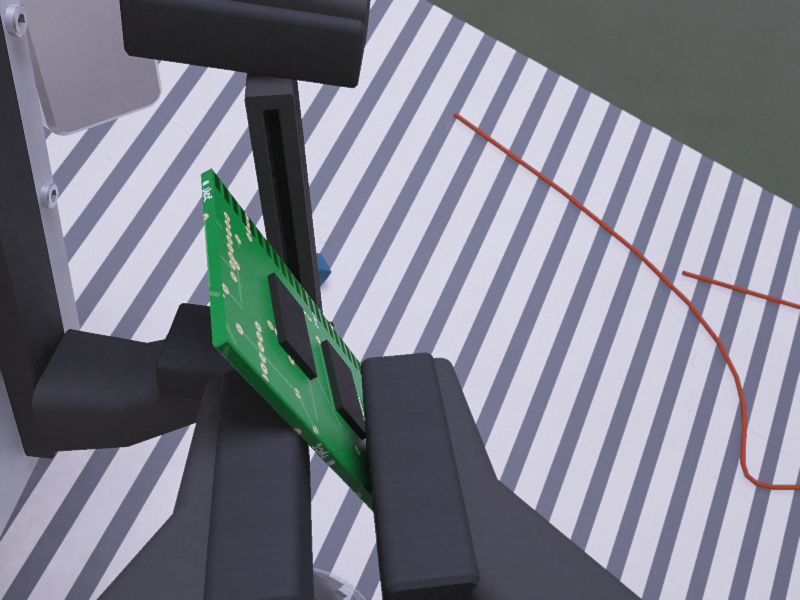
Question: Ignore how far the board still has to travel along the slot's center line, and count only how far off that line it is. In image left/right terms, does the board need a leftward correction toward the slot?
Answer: Yes
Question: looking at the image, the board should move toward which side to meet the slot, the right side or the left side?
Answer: the left side
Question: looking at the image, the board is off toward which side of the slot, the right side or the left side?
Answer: the right side
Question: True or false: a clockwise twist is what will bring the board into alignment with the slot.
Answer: True
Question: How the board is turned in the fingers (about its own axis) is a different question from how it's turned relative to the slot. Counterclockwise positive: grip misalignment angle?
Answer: +23°
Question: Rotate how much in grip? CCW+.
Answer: -23°
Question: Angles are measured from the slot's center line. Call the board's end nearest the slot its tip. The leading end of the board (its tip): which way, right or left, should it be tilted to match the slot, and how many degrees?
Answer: Right, 7°
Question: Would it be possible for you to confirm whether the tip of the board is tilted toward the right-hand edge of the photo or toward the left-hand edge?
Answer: It is tilted toward the left-hand edge.
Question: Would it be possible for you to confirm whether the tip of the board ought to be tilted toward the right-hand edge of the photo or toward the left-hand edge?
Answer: It ought to be tilted toward the right-hand edge.
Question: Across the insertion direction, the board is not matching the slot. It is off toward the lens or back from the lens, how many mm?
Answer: Back from the lens, 3 mm.
